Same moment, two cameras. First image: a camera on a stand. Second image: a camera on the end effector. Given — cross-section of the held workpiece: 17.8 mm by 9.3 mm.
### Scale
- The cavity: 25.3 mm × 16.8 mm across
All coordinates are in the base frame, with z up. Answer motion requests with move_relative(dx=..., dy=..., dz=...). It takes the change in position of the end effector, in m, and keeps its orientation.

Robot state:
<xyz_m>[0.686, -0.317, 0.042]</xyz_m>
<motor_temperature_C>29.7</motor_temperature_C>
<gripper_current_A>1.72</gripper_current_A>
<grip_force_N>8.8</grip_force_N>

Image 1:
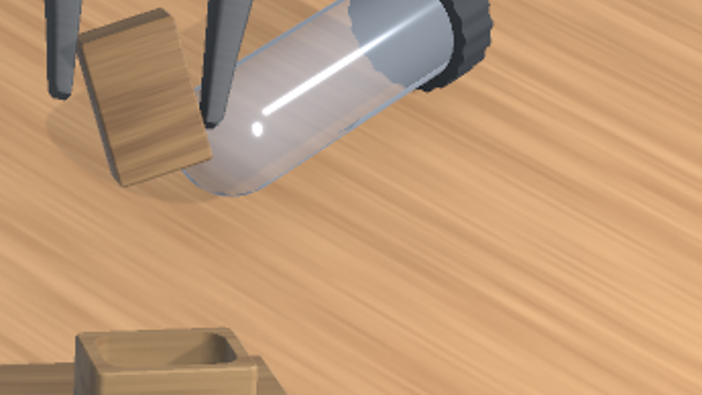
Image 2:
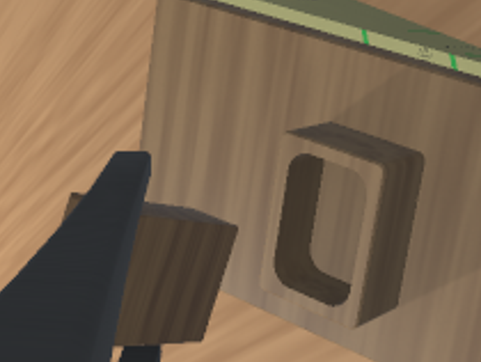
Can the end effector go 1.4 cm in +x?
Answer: move_relative(dx=0.014, dy=0.000, dz=0.000)
